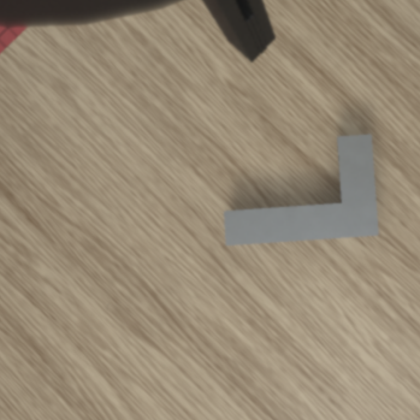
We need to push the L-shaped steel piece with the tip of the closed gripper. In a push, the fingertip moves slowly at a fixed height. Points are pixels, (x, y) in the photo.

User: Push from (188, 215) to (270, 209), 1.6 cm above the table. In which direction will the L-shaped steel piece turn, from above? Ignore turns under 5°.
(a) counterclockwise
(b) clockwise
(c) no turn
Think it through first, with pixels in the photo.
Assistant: In the photo, it goes mostly right.
The center of mass is at (318, 206).
The push's line passes through the center of mass.
Pushing right, through the center of mass, slides it with almost no turn.
Answer: c
